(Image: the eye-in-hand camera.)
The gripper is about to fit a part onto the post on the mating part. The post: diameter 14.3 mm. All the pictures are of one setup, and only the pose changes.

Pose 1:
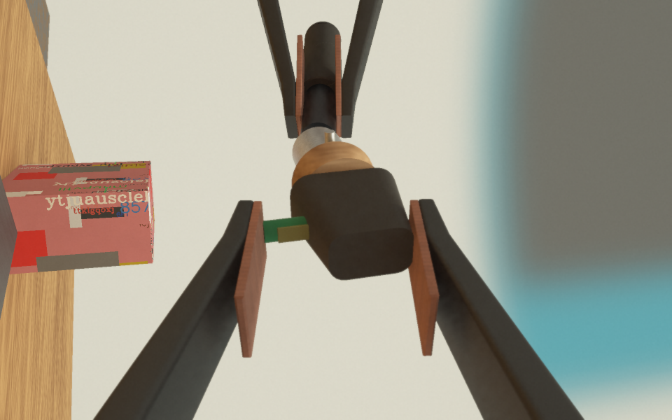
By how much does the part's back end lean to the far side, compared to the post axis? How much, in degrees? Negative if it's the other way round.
-8
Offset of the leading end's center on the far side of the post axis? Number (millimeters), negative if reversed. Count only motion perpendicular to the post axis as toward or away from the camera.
0
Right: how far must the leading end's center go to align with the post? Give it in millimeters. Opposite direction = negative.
0
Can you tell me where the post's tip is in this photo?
(318, 138)
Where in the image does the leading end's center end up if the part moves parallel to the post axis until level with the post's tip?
(318, 138)
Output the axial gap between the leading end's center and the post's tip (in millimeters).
11 mm

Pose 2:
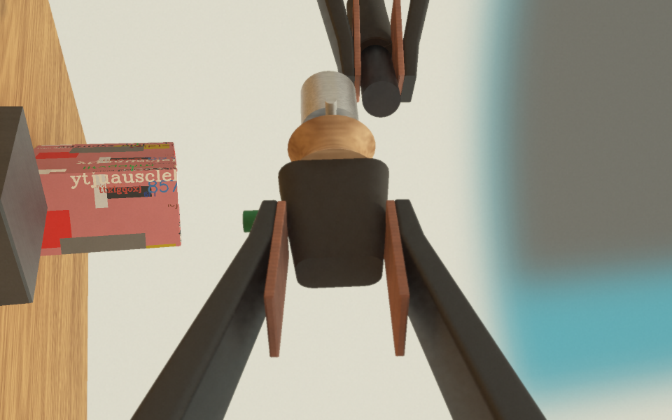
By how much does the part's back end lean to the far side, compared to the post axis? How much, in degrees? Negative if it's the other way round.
15
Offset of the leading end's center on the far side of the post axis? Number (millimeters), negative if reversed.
-5
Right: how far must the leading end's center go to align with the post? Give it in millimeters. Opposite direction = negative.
19
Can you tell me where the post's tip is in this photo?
(381, 99)
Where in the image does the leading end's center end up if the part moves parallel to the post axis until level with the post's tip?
(328, 90)
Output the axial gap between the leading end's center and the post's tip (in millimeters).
3 mm

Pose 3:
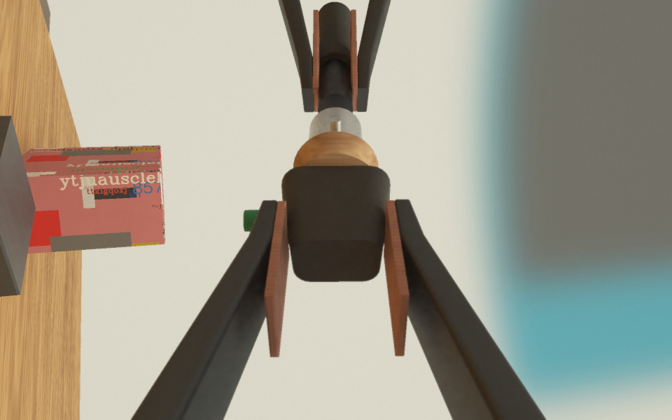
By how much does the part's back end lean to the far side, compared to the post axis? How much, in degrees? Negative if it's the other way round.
0
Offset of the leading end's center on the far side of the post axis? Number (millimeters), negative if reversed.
0
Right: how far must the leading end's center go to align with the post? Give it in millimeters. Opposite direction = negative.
0
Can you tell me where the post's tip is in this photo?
(335, 110)
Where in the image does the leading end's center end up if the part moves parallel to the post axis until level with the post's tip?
(335, 110)
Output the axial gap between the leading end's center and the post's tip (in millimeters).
19 mm

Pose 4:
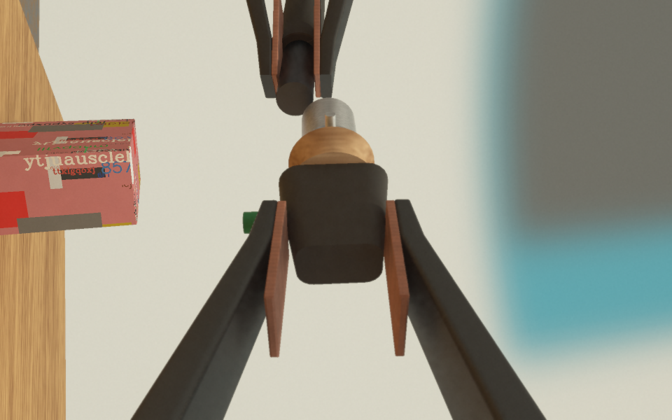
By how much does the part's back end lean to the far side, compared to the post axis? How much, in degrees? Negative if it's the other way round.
0
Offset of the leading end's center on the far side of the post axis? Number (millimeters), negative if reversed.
4
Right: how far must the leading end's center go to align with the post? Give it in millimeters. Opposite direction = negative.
-13
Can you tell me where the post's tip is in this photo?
(294, 99)
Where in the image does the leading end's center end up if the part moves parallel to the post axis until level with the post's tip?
(328, 110)
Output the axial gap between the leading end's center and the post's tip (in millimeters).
9 mm
